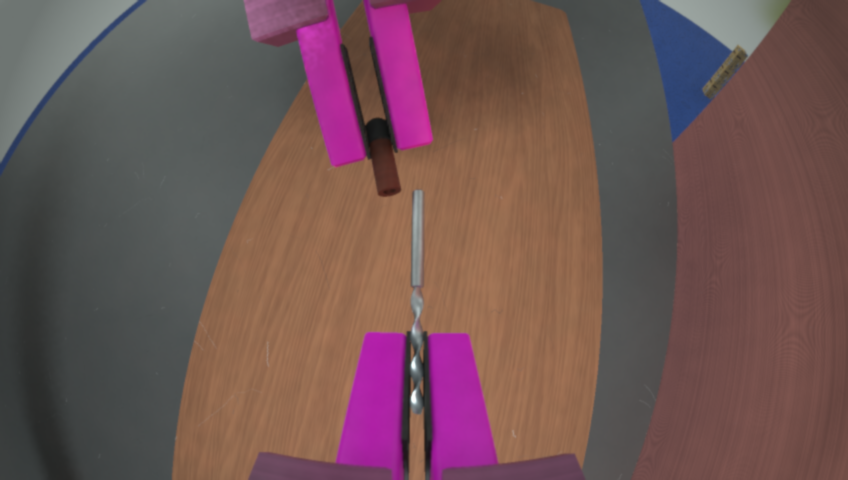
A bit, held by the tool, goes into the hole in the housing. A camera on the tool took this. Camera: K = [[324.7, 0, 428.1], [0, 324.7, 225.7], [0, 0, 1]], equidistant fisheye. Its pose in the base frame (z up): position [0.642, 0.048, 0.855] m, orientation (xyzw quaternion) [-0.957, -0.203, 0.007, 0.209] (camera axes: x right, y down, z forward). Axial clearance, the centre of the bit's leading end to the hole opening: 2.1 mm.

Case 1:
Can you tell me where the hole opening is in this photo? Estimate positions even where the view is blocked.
[389, 192]

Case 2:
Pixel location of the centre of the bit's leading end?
[418, 191]

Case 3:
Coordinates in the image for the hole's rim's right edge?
[396, 190]

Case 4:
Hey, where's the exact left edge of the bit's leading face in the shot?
[412, 191]

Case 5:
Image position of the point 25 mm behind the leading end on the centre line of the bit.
[417, 281]

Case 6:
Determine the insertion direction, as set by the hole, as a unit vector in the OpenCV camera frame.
[-0.22, -0.95, 0.24]

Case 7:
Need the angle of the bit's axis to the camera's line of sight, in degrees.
66

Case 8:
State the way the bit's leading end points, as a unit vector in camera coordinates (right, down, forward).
[0.00, -0.95, 0.30]

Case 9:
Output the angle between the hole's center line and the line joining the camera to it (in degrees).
69

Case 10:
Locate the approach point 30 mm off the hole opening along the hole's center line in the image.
[412, 297]

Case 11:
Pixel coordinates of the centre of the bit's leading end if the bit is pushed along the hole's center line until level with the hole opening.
[416, 184]

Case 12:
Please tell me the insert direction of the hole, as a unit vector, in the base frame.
[-0.59, 0.79, 0.15]

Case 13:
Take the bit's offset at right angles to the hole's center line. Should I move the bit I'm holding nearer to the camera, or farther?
I should move it farther.

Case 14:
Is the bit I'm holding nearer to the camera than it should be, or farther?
It's nearer than it should be.

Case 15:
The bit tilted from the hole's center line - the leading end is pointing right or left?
Right

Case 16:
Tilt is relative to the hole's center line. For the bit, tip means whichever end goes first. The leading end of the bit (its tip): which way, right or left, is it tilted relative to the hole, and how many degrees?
Right, 13°

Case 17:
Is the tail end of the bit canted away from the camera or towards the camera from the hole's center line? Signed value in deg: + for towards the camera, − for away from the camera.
4

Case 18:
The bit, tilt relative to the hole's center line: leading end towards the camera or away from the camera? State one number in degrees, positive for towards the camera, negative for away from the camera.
-4

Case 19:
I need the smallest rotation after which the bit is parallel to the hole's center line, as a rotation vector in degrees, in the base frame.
[3, 0, 13]

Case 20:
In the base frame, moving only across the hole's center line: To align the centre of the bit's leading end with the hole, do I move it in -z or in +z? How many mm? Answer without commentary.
2.1 mm -z
